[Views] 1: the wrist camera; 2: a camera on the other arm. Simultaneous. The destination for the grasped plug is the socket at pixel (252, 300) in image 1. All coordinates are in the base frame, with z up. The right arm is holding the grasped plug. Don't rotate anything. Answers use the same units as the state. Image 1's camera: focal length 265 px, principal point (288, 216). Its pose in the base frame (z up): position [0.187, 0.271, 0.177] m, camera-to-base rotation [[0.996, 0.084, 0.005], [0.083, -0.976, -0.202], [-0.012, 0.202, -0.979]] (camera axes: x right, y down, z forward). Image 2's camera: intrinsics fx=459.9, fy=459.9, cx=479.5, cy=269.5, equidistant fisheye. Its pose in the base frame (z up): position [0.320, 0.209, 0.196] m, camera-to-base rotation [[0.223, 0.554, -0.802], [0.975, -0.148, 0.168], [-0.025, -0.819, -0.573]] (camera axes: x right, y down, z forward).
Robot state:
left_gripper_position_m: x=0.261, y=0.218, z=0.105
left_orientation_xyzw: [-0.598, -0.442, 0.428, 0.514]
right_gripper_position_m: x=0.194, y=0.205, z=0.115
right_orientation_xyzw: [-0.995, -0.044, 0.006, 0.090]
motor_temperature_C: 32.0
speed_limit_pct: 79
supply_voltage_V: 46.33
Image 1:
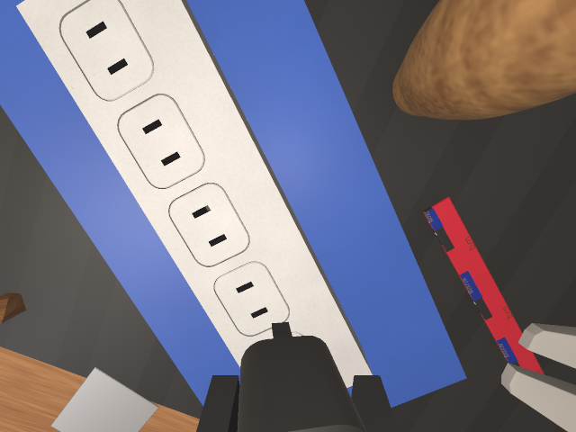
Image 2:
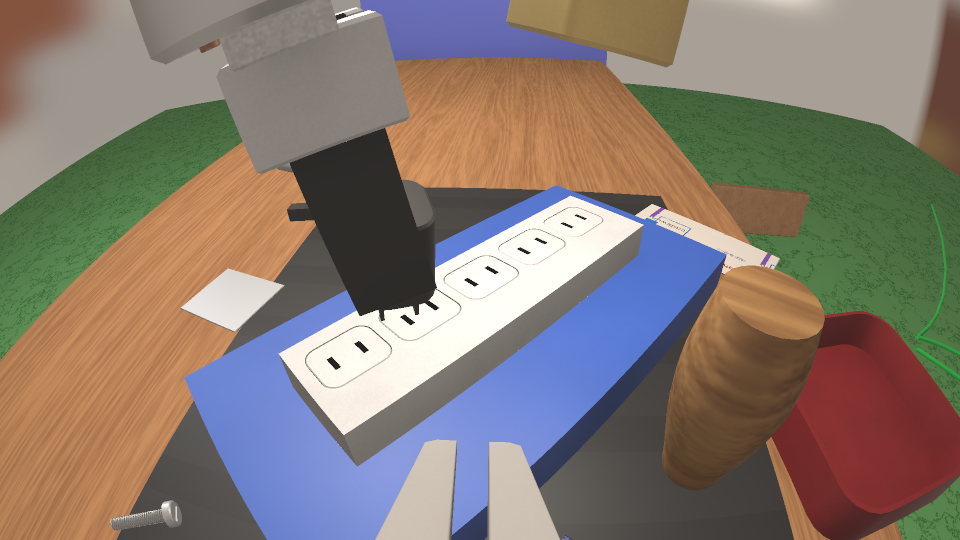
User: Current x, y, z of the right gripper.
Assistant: x=0.194, y=0.205, z=0.115
